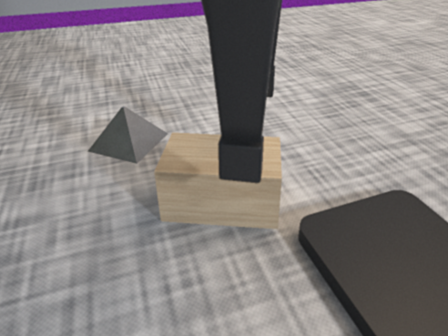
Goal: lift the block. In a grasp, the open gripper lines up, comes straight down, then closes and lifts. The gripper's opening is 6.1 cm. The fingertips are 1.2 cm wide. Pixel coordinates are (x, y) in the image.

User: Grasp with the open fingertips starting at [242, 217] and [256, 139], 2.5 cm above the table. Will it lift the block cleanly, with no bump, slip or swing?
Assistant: Yes
